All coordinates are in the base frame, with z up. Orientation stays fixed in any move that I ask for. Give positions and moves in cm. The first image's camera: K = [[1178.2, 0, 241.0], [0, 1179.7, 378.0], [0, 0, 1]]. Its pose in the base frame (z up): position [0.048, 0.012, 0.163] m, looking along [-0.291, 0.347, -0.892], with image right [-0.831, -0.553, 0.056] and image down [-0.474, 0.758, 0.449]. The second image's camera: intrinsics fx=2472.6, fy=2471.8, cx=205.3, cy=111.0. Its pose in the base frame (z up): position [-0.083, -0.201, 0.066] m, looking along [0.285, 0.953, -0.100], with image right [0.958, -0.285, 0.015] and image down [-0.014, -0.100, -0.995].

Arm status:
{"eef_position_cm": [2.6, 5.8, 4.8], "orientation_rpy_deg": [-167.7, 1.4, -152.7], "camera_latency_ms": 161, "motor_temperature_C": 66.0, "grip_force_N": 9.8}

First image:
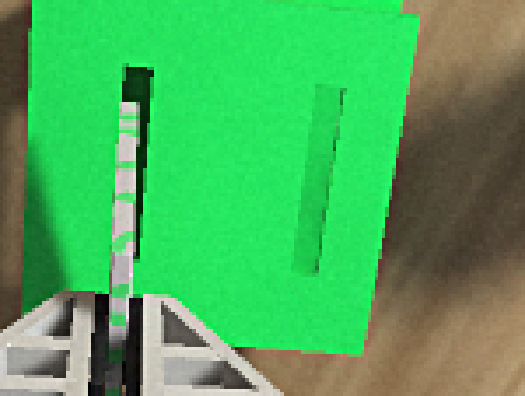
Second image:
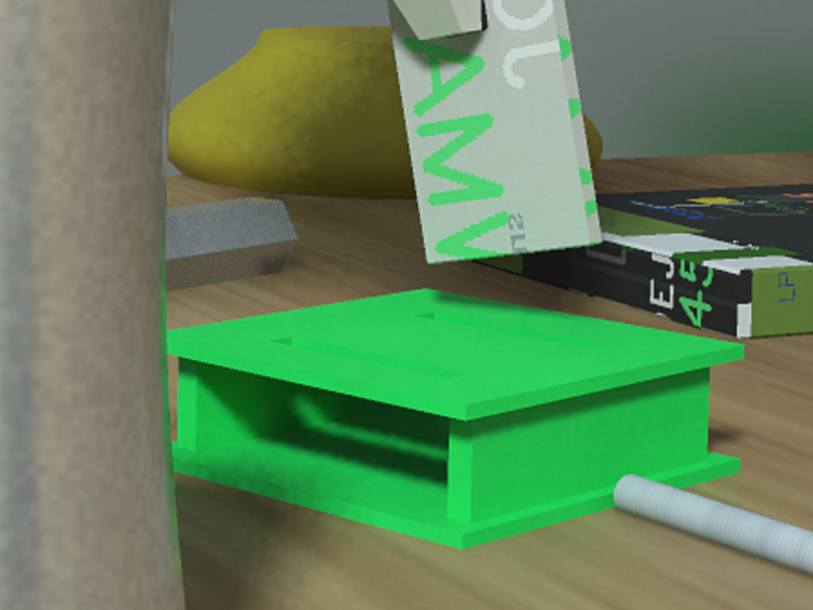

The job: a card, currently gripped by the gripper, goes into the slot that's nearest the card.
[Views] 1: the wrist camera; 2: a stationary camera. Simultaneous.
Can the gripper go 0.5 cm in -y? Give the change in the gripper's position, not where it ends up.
[0.0, -0.5, 0.0]

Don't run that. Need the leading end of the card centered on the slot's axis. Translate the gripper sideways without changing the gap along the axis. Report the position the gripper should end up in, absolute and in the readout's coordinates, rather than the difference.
[2.6, 5.7, 4.8]
